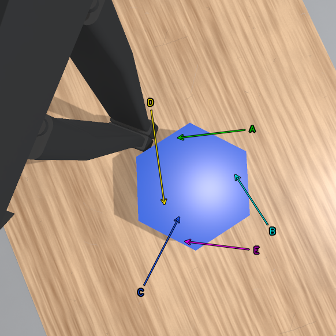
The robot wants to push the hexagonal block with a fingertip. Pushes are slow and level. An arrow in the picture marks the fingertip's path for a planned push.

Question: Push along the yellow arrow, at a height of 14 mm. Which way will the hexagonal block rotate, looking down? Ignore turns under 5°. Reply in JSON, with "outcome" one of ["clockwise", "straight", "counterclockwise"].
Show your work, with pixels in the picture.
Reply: The push goes from (151, 110) to (164, 204).
In the picture, it goes mostly down.
The center of mass is at (194, 186).
The push's line passes left of the center of mass.
Pushing down, left of the center of mass, turns it counterclockwise.
Answer: {"outcome": "counterclockwise"}
